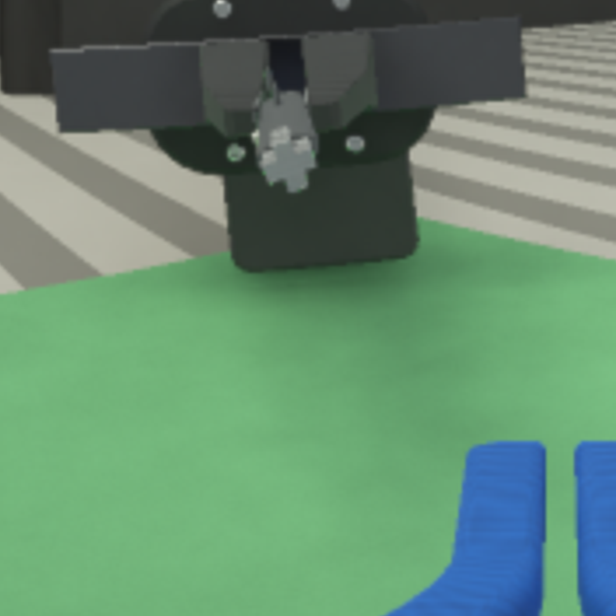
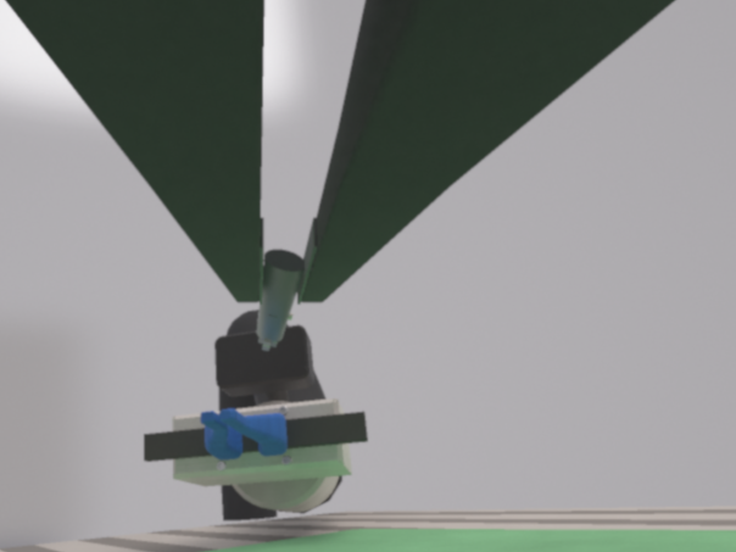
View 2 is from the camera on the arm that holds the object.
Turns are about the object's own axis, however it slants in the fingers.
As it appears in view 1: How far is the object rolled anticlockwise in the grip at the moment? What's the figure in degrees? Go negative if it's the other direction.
16
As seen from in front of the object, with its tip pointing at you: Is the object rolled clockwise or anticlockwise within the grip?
Anticlockwise
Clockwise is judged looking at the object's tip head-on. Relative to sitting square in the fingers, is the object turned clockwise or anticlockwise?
Anticlockwise
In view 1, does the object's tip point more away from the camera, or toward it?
Toward
